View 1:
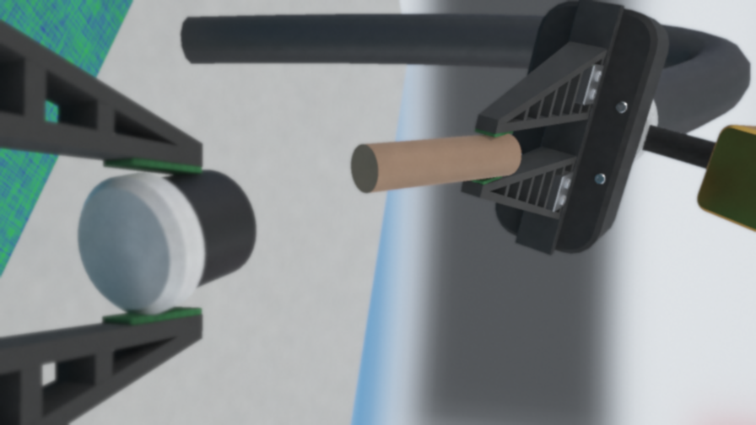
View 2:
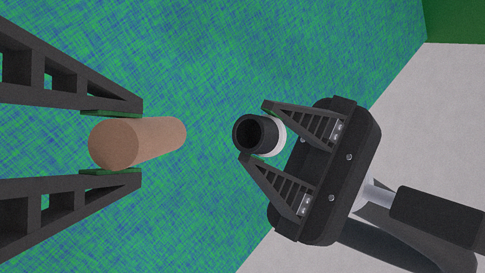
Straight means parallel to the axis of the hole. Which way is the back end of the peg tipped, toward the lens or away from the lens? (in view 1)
Toward the lens
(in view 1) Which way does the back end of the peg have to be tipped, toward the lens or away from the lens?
Away from the lens
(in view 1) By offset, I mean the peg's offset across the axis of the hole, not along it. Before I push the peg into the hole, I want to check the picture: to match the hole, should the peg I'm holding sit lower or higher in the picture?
lower
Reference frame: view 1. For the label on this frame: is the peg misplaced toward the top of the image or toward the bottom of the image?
Top
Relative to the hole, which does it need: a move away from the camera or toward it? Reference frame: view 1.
away
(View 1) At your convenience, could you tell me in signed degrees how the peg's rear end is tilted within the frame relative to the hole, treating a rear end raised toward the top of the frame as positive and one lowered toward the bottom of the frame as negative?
-8°
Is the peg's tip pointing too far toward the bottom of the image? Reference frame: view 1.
No
